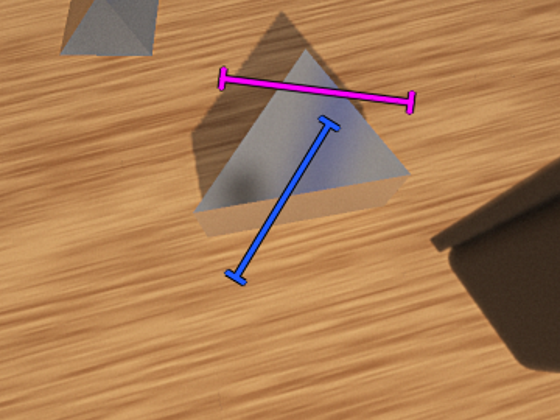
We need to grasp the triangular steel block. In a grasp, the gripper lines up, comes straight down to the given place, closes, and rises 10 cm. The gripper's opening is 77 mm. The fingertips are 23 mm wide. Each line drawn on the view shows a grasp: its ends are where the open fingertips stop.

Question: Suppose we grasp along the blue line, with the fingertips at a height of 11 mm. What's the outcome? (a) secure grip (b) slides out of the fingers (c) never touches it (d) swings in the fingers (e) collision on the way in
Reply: e
